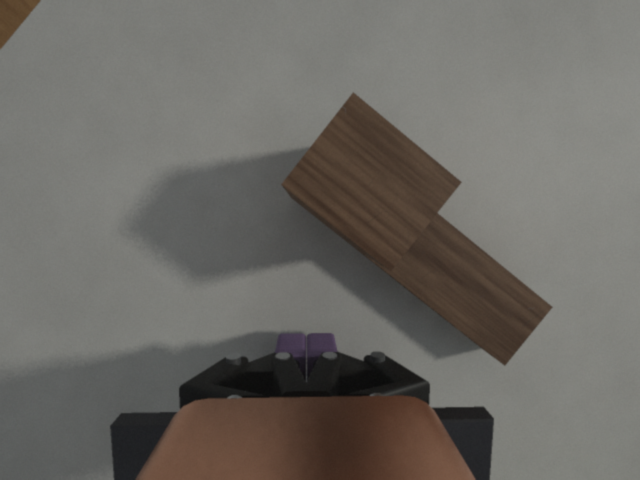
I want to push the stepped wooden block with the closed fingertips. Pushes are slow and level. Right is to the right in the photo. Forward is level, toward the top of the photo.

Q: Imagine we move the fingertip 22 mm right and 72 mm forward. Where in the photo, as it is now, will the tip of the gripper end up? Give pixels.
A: [366, 175]

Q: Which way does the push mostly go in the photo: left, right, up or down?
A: up

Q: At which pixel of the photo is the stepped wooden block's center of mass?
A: [395, 227]

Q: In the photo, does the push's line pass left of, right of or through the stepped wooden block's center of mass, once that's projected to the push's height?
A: Left of it

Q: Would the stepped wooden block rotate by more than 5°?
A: Yes.
